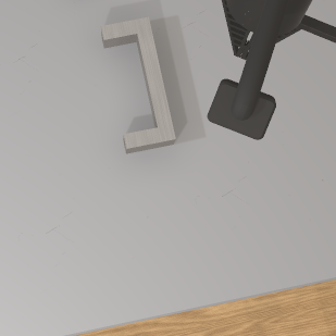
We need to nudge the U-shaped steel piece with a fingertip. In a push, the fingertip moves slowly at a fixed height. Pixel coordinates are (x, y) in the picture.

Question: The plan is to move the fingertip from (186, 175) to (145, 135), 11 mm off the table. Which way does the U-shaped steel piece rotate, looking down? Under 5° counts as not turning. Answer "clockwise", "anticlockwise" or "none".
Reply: clockwise
